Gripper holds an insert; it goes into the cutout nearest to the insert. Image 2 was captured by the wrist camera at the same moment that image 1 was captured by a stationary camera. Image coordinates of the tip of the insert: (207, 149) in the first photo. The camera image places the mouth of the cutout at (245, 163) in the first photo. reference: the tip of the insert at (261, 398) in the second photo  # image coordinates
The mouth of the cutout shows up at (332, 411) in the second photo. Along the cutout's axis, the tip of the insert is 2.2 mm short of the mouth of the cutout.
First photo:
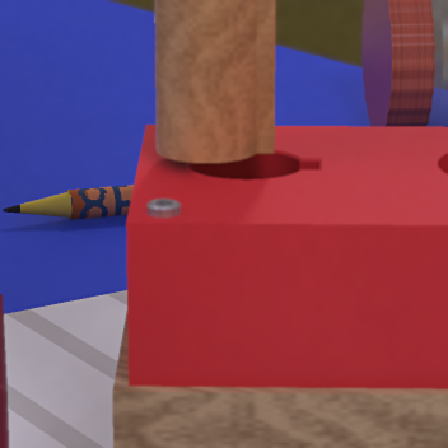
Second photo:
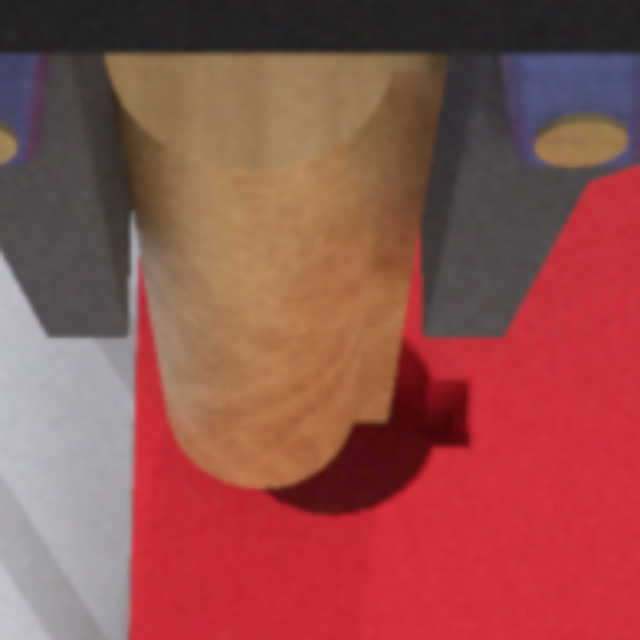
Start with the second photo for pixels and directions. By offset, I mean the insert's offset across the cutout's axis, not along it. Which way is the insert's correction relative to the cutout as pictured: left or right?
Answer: Right

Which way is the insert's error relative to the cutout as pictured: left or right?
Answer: Left

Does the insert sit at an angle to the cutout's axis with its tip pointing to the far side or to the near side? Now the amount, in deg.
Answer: 0°

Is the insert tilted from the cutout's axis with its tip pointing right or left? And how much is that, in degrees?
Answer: 0°

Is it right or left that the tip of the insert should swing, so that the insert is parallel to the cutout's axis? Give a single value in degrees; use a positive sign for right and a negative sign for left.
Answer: 0

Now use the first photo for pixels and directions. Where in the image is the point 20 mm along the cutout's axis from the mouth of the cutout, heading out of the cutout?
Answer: (246, 45)

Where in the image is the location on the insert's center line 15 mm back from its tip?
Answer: (206, 60)

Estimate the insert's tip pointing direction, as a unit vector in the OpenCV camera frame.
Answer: [0.00, 0.94, 0.35]

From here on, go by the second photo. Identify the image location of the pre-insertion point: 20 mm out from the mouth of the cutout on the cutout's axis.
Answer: (340, 325)

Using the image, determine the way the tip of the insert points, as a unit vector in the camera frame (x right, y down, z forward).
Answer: [0.00, 0.29, 0.96]

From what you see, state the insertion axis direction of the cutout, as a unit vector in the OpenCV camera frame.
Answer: [0.00, 0.28, 0.96]

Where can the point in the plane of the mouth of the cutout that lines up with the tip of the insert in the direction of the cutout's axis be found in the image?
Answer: (261, 406)

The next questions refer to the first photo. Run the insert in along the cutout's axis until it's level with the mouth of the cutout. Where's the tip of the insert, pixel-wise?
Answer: (207, 162)
